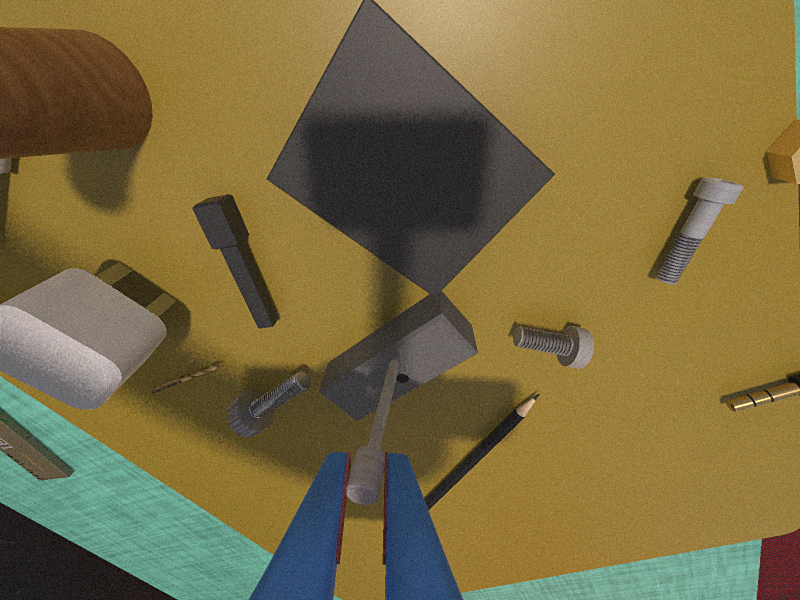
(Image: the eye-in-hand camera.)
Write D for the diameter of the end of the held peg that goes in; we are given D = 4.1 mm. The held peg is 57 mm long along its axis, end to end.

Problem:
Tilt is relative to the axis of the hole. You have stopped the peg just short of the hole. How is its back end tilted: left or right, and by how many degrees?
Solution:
Left, 6°
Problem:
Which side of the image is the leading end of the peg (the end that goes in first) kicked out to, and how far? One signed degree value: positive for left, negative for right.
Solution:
-6°
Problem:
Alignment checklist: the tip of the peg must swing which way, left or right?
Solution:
left
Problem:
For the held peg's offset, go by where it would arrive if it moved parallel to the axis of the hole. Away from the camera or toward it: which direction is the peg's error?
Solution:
Toward the camera.
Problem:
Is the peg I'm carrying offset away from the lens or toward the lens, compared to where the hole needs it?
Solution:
It's offset toward the lens.
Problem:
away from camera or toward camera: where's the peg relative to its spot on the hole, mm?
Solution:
toward camera, 16.9 mm
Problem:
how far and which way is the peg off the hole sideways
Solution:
3.6 mm left
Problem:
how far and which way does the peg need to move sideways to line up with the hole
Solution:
3.6 mm right
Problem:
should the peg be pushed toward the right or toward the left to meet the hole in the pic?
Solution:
toward the right
